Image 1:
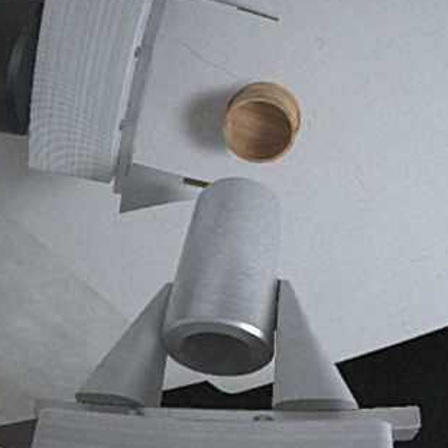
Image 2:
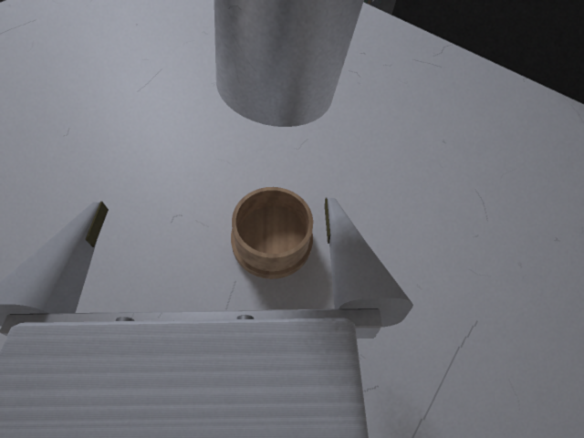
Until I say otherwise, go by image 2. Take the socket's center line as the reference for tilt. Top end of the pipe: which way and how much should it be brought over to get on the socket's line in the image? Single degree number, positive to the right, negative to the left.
-6°
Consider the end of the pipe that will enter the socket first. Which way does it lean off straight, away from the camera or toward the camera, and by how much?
Toward the camera, 3°
